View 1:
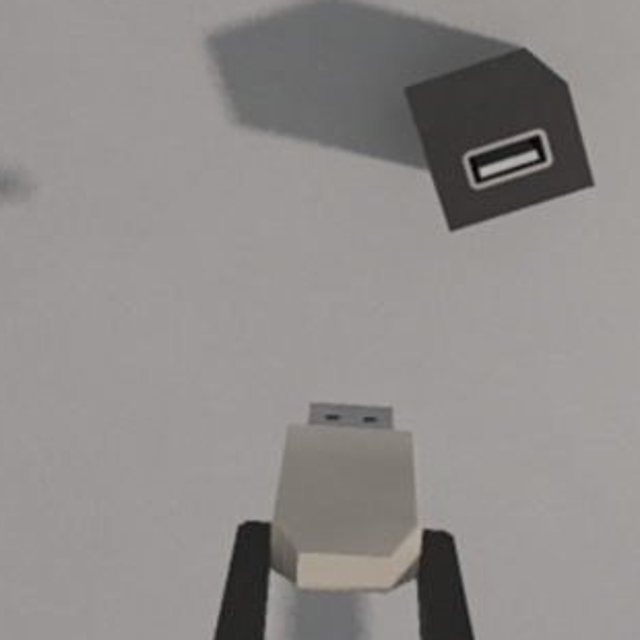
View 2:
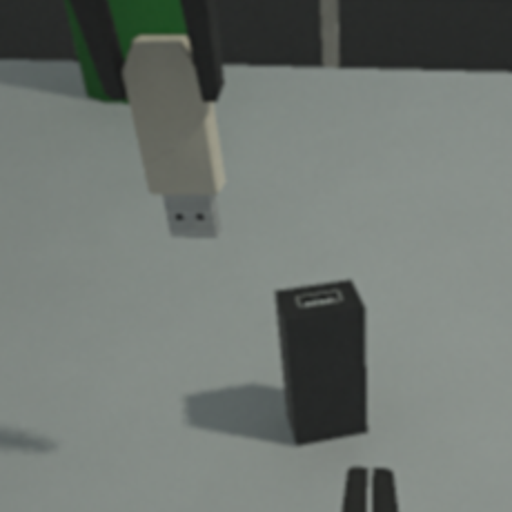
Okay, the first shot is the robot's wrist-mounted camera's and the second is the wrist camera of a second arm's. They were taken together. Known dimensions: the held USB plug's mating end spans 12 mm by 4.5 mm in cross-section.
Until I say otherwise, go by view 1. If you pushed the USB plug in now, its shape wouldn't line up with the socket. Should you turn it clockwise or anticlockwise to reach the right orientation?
Turn it anticlockwise.
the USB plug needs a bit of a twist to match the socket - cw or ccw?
ccw
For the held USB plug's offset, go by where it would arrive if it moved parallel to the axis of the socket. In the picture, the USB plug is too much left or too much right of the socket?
Too much left
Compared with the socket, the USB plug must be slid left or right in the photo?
Right
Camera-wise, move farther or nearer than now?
Nearer
